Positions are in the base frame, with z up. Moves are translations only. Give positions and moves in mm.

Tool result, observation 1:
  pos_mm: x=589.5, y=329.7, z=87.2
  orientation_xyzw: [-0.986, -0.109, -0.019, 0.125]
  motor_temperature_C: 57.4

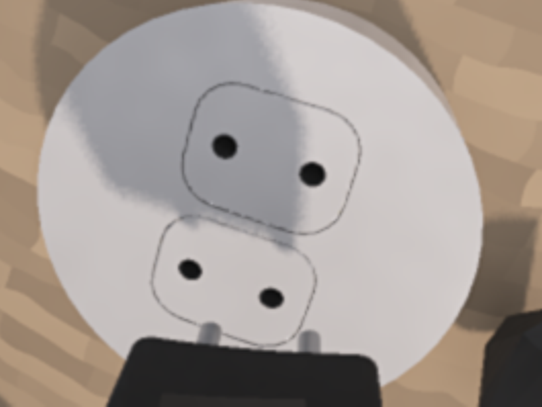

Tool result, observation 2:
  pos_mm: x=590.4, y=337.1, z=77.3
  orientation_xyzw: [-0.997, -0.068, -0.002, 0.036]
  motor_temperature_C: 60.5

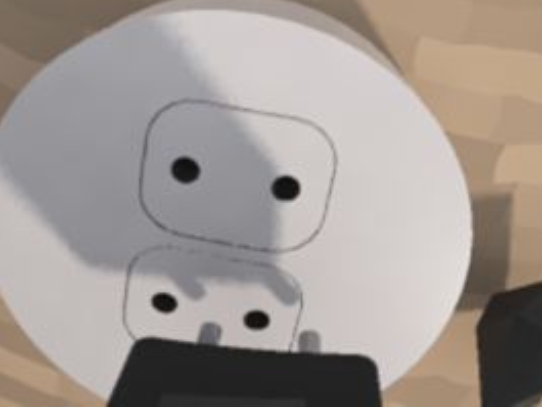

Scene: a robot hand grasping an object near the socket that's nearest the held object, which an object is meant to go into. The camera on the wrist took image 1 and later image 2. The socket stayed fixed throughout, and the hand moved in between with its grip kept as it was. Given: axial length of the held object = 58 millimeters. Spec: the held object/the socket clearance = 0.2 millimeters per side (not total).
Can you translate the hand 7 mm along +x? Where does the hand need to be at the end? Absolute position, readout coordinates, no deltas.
x=597.4, y=337.1, z=77.3
